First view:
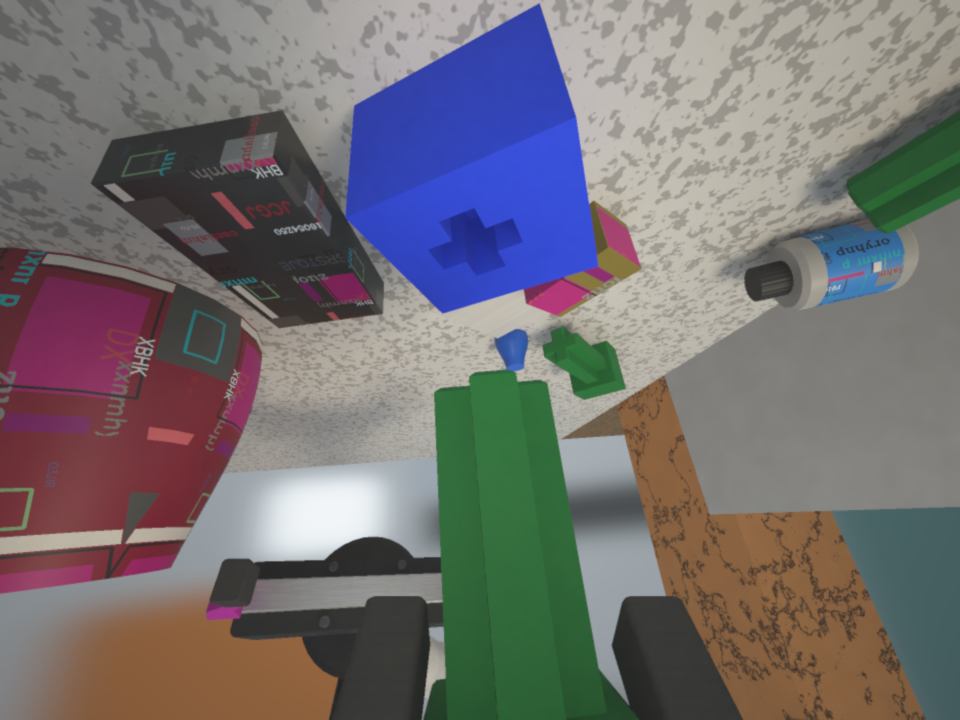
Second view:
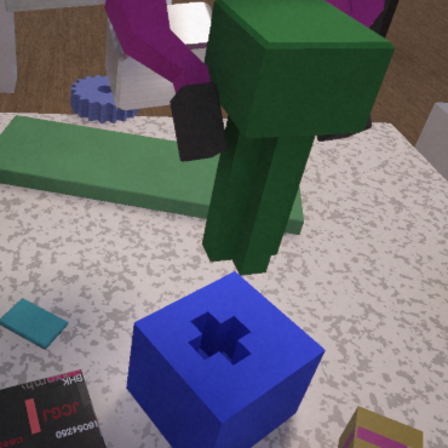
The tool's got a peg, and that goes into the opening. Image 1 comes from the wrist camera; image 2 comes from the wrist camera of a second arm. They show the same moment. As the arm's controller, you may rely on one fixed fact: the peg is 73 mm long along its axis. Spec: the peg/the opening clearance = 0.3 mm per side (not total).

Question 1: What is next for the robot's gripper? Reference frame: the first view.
Twist the peg 23° anticlockwise, as seen from its rear end. Shift the peg 1.8 mm away from the viewer. Then guide it straight in.
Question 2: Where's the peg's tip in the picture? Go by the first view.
x=489, y=388
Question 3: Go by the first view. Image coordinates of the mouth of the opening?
x=475, y=246
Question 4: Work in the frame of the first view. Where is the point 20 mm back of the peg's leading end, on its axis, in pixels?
x=500, y=492
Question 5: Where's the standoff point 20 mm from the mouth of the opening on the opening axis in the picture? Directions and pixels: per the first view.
x=483, y=313
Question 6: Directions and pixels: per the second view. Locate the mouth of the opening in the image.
x=220, y=337
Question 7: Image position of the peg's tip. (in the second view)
x=238, y=252
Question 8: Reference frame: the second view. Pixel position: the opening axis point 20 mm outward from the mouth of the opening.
x=230, y=298
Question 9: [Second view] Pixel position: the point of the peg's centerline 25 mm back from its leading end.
x=255, y=187
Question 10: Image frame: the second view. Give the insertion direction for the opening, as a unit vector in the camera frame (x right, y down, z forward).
[-0.09, 0.79, 0.60]
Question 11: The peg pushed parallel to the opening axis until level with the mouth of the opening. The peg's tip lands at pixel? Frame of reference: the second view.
x=216, y=333
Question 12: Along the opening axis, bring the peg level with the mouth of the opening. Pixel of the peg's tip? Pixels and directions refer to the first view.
x=473, y=241
